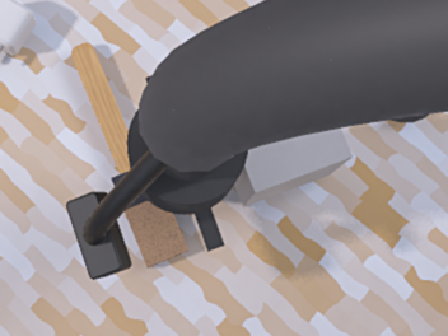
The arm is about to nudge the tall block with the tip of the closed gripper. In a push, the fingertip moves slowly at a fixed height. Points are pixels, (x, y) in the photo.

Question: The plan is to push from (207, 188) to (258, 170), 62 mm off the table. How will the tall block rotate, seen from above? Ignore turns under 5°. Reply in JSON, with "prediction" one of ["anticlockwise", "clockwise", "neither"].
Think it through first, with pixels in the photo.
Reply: In the photo, it goes mostly right.
The center of mass is at (286, 162). Projected to the push's height, it's at (289, 159).
The push's line passes through the center of mass.
Pushing right, through the center of mass, slides it with almost no turn.
Answer: {"prediction": "neither"}
